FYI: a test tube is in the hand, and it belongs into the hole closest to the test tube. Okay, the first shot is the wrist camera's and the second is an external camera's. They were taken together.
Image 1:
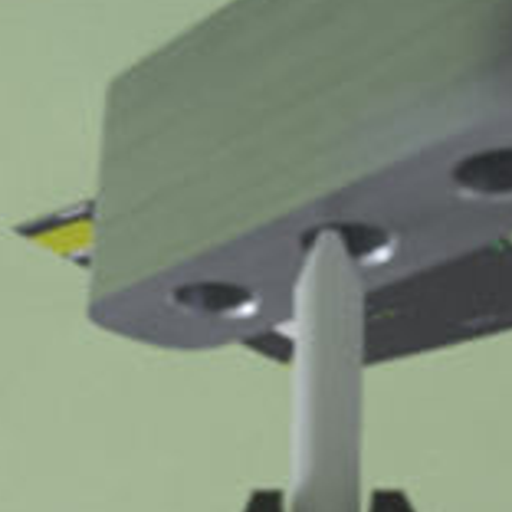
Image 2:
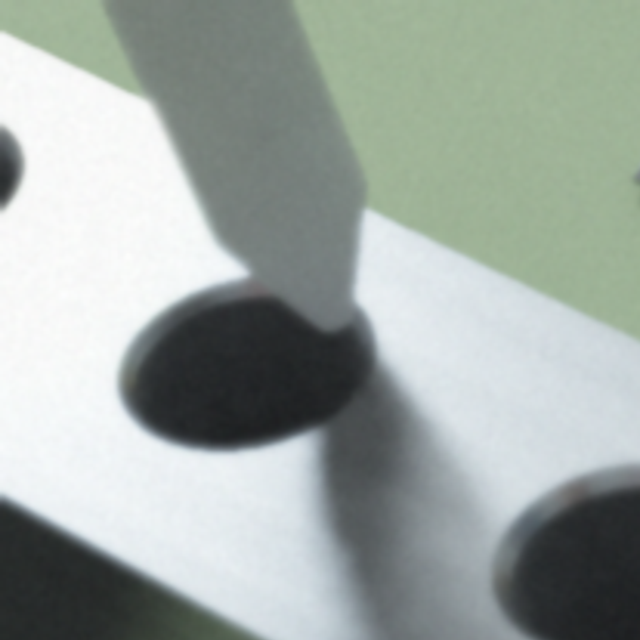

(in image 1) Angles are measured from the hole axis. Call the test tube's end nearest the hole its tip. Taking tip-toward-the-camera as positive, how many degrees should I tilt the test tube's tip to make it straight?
-7 degrees
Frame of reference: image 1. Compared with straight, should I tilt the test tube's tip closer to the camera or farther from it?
Farther from the camera.
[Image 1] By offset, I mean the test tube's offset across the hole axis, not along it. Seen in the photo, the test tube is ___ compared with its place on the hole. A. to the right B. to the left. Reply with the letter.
B
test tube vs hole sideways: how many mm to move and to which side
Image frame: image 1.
1.9 mm, right
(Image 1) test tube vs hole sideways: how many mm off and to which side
1.9 mm, left
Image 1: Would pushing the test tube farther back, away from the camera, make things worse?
No
